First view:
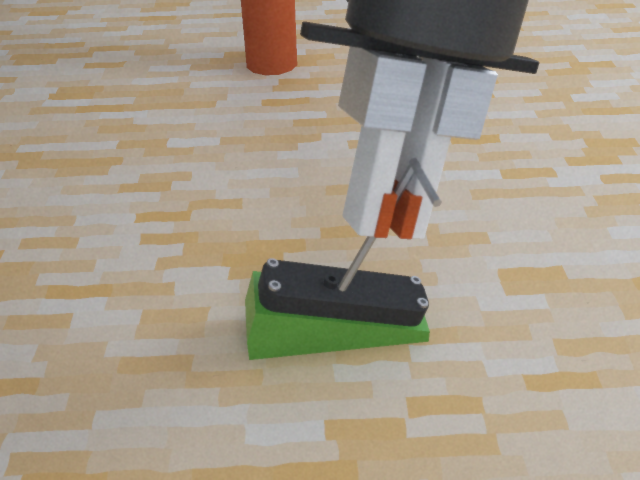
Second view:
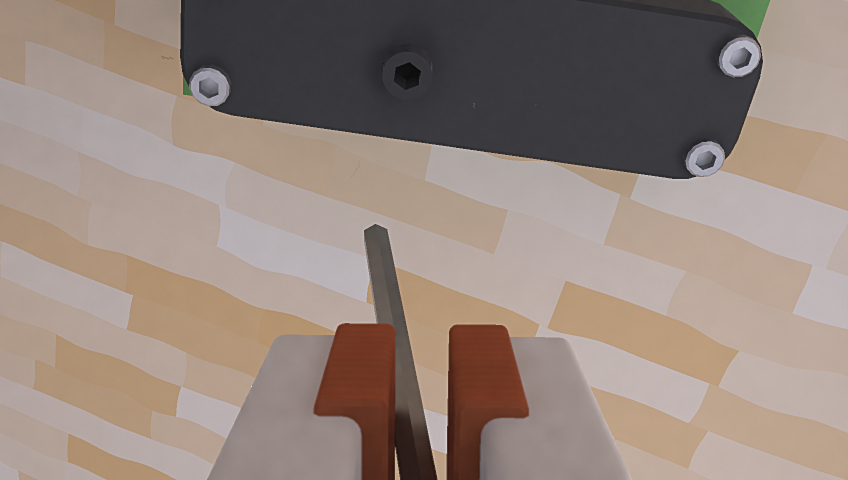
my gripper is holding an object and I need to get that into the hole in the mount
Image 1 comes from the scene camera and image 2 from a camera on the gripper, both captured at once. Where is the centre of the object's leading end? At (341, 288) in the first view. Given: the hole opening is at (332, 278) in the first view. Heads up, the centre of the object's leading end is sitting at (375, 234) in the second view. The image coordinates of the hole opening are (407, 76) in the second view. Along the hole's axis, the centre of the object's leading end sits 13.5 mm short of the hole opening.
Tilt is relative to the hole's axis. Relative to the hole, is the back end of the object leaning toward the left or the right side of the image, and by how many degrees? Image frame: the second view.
Toward the right side, 8 degrees
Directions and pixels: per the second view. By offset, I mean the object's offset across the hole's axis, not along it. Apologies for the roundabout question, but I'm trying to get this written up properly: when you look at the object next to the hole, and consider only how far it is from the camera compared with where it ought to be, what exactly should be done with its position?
Move it closer to the camera
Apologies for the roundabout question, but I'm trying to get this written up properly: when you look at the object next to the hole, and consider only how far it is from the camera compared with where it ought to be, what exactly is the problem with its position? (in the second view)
It's too far from the camera
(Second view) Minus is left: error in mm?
-3 mm
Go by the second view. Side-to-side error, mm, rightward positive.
-3 mm
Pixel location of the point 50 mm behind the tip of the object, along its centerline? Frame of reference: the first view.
(384, 216)
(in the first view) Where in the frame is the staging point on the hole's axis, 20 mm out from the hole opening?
(342, 251)
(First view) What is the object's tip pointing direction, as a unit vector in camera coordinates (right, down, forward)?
[-0.39, 0.74, 0.55]
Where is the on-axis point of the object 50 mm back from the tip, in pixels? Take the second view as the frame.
(414, 456)
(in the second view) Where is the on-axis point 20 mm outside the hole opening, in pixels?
(403, 121)
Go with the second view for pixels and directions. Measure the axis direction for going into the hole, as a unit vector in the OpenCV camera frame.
[0.01, -0.49, 0.87]
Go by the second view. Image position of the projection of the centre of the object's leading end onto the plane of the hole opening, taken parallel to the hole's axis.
(379, 197)
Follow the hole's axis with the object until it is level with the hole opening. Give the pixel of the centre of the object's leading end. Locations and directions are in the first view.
(334, 307)
